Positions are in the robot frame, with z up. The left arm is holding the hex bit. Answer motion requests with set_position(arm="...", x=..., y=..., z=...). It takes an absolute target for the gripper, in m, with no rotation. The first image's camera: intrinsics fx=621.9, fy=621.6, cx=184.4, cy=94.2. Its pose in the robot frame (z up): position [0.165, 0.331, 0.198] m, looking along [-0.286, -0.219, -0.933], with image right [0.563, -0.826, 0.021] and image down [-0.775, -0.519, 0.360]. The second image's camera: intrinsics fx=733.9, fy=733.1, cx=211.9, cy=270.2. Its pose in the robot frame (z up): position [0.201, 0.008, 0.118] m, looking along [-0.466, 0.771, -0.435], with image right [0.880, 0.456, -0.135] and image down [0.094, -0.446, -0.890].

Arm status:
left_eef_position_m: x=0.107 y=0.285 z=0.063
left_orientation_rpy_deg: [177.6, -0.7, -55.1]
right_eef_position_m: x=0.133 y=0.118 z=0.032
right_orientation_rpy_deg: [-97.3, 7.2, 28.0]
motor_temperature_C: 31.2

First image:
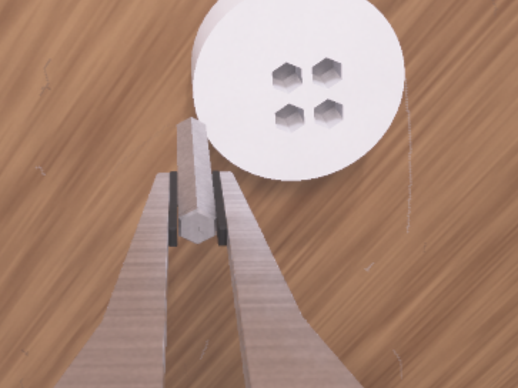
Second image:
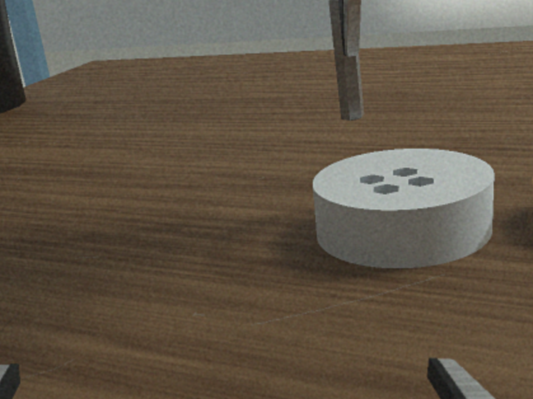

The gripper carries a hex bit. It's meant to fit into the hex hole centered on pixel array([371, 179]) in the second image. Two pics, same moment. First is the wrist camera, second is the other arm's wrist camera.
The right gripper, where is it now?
x=0.133 y=0.118 z=0.032
